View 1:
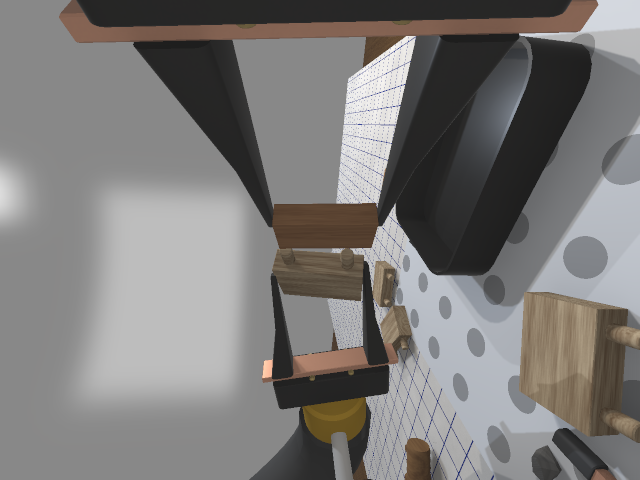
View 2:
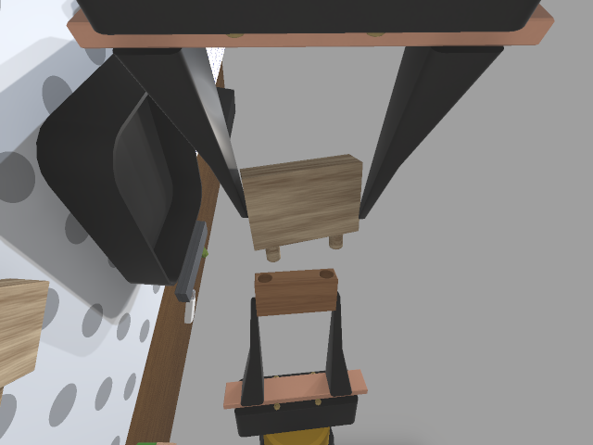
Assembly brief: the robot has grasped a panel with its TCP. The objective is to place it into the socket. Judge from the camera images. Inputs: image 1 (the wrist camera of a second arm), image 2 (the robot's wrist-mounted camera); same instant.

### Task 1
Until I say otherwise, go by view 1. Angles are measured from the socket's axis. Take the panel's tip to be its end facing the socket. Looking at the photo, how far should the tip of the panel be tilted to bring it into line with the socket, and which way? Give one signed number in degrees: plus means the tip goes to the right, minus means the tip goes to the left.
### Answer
4°
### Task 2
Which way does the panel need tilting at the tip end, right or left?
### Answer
Right
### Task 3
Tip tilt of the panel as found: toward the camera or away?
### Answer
As found, the tip is tilted 5° away from the camera.
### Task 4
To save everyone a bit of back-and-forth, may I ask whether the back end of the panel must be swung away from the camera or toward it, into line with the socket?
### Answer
Away
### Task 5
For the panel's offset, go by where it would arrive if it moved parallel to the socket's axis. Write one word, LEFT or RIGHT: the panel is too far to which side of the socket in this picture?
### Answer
LEFT
